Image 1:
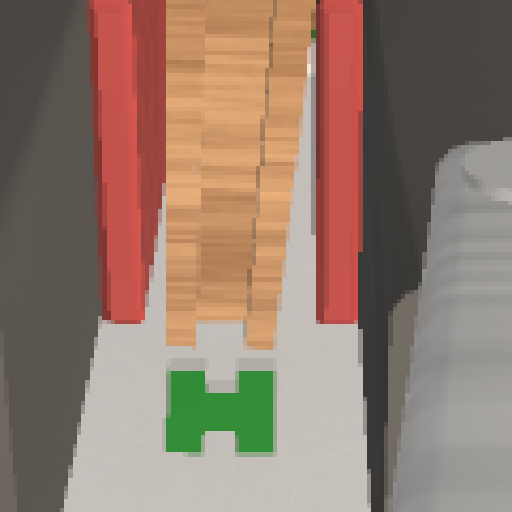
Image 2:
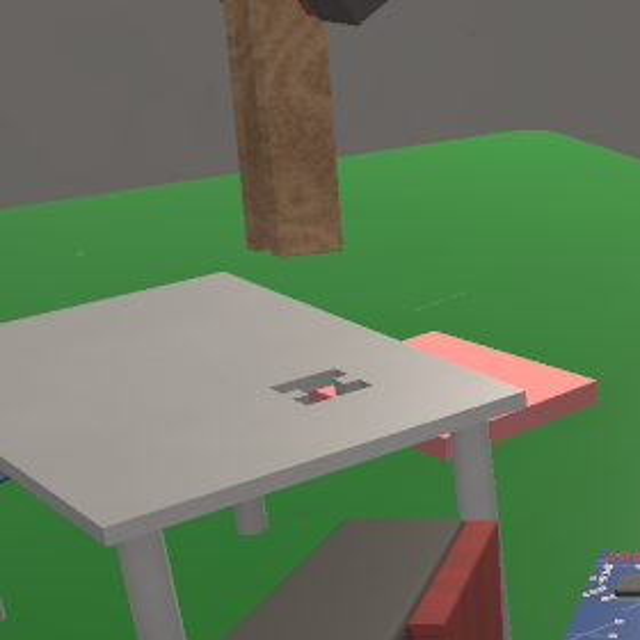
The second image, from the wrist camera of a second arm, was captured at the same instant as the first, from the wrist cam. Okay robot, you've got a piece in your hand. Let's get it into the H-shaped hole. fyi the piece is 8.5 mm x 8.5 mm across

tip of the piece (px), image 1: [221, 301]
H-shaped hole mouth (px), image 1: [220, 405]
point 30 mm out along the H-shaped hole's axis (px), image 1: [206, 218]
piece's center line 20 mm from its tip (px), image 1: [228, 182]
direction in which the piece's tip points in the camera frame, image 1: [-0.06, 0.61, 0.79]
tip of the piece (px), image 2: [295, 250]
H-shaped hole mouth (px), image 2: [320, 386]
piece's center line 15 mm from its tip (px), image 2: [284, 125]
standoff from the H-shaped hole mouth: 0.018 m
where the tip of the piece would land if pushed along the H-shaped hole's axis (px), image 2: [316, 385]
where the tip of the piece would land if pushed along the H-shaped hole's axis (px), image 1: [228, 404]
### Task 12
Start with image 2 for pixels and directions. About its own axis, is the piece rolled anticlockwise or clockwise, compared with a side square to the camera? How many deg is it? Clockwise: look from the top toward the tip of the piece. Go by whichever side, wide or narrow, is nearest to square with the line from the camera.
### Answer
27.6° anticlockwise
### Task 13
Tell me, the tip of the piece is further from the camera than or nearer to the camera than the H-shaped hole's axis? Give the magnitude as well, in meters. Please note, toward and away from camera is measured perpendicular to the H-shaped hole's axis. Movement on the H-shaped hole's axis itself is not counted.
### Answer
0.001 m further
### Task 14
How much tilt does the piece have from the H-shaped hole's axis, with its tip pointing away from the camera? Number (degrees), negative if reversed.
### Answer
-5.9
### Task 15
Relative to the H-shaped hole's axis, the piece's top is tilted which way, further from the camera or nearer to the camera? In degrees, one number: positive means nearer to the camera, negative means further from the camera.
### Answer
-5.9
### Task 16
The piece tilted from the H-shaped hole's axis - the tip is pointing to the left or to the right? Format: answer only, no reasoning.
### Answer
left
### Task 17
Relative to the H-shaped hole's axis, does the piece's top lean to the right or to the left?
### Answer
right
